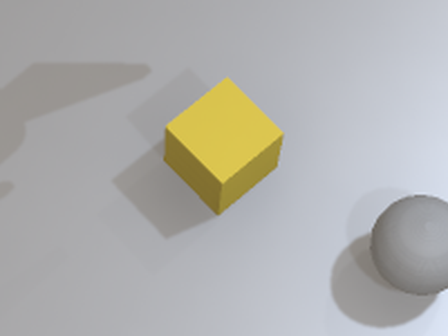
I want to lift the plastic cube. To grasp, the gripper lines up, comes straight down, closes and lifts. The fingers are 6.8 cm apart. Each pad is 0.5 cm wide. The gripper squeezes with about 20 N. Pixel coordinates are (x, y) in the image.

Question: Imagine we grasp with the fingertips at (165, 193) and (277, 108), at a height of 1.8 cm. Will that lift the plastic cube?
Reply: Yes.
